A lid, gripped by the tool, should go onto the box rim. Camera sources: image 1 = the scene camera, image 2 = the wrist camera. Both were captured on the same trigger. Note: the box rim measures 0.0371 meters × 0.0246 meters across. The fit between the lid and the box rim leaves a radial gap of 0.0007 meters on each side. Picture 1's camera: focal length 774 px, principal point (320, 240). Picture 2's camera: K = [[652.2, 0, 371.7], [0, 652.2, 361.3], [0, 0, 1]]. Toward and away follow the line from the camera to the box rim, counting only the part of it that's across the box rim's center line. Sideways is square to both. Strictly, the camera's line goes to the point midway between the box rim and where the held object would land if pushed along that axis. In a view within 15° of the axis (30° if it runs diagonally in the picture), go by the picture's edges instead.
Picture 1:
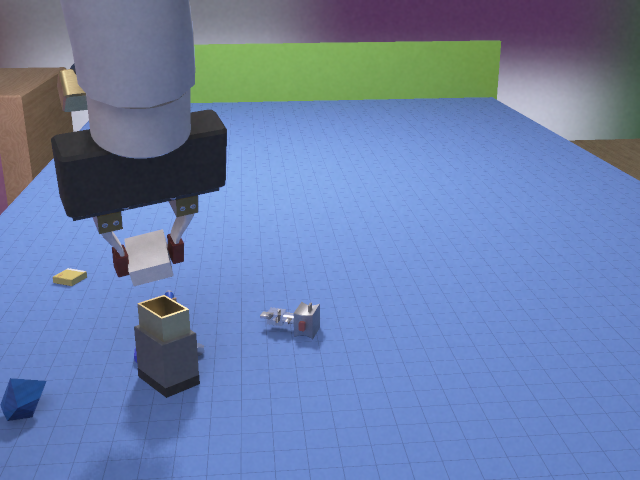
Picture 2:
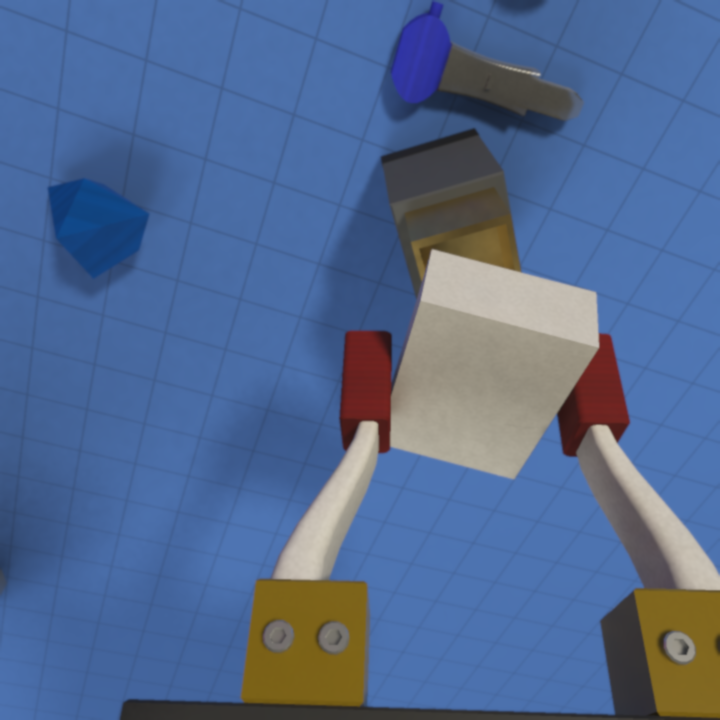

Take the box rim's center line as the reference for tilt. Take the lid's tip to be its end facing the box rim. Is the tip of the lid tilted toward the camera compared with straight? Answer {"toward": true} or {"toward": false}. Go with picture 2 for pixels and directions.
{"toward": true}
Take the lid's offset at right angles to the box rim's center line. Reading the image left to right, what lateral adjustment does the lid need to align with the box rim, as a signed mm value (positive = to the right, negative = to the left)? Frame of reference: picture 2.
+3.1 mm
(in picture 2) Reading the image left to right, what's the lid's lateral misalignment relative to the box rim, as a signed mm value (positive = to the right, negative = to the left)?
-3.1 mm
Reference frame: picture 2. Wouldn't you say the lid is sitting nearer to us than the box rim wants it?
Yes
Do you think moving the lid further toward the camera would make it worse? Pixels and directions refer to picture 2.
Yes
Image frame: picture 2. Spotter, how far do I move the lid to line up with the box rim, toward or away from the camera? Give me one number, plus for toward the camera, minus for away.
-6.9 mm
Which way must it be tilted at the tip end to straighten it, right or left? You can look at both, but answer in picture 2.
left
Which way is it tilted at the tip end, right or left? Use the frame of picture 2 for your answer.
right
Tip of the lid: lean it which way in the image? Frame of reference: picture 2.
Left
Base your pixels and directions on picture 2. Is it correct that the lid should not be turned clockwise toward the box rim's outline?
Yes
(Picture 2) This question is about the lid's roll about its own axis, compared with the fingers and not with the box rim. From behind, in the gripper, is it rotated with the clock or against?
with
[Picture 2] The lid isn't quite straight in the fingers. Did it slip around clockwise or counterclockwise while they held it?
It slipped around clockwise, 11 degrees.
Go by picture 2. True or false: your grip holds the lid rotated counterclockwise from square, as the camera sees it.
False
